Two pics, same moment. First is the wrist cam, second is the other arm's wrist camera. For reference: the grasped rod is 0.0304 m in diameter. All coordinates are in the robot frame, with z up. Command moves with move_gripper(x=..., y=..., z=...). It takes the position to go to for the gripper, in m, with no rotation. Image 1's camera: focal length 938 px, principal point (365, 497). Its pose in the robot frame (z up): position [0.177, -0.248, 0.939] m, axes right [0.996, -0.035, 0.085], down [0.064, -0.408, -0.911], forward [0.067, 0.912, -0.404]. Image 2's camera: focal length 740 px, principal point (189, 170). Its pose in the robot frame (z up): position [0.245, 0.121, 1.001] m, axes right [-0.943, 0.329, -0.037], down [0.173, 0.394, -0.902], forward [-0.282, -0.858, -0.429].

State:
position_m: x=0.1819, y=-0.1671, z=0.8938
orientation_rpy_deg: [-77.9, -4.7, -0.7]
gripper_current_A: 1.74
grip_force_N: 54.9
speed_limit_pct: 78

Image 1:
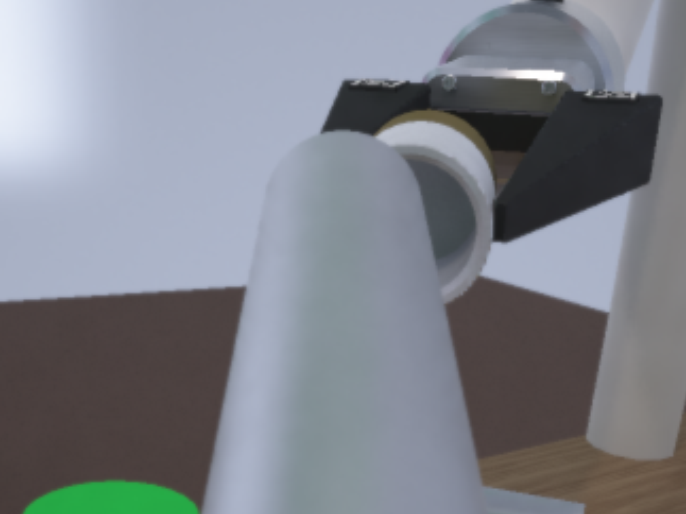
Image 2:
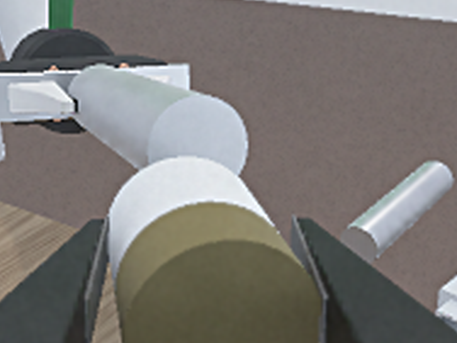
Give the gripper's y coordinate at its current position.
-0.1671 m
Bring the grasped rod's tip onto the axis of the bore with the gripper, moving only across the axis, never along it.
move_gripper(x=0.1922, y=-0.1676, z=0.8833)
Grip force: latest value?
54.9 N
